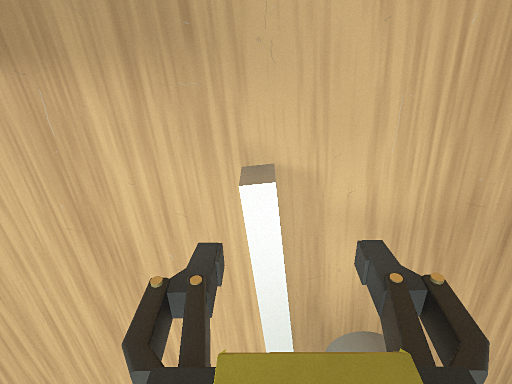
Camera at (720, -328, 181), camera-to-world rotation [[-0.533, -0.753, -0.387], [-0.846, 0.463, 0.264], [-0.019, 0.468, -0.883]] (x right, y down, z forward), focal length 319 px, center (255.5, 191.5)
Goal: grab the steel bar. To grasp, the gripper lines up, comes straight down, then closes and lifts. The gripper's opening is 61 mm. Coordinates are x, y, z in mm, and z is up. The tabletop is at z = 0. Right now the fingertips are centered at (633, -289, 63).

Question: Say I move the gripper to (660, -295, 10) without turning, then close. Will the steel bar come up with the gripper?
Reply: No.

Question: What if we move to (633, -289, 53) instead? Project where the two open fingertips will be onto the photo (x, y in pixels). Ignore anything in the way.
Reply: (226, 242) and (350, 240)

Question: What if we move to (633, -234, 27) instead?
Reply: (156, 253) and (256, 252)

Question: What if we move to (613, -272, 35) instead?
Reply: (224, 258) and (329, 257)

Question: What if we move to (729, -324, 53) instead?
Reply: (150, 9) and (326, 2)
